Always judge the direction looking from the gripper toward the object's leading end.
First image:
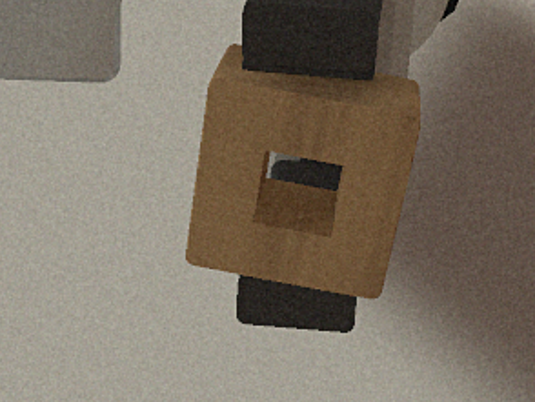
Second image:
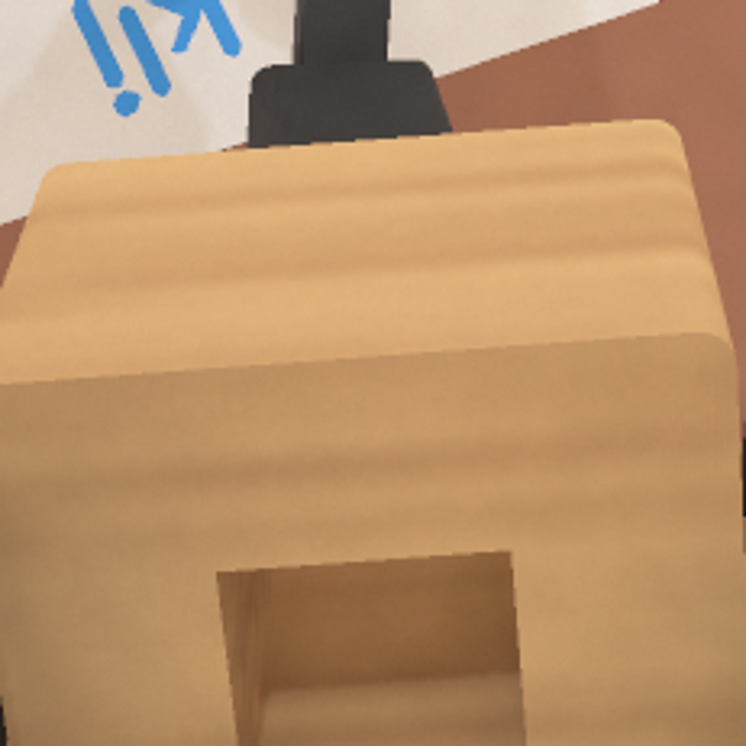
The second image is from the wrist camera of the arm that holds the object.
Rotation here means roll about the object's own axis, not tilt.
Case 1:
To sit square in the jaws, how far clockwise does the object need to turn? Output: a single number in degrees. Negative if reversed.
7.0
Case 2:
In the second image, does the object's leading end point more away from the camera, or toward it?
Away
